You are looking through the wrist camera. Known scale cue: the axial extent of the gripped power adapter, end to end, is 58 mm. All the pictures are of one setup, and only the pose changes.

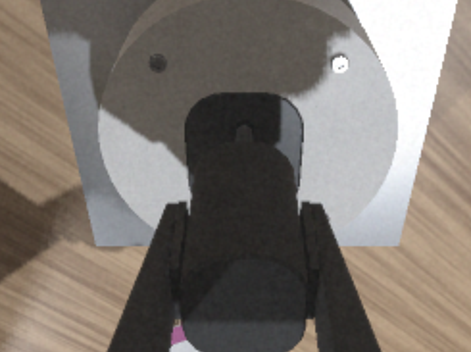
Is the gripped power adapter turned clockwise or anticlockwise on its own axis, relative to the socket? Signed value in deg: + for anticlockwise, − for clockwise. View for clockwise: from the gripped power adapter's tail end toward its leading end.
0
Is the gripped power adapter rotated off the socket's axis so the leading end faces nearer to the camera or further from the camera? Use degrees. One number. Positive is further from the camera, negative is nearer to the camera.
0
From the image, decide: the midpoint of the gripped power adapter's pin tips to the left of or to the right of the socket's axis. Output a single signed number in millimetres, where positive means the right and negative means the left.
0
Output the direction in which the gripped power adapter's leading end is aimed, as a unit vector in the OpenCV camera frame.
[0.00, -0.64, 0.77]

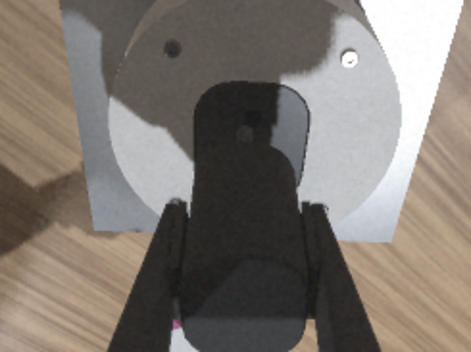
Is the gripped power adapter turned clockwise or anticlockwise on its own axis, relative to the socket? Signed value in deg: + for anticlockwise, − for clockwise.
2
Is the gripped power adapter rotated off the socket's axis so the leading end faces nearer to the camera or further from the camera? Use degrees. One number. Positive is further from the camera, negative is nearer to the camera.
0
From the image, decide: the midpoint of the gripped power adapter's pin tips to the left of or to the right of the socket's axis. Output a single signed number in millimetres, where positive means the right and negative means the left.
-2
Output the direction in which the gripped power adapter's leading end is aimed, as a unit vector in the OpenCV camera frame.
[0.00, -0.64, 0.77]
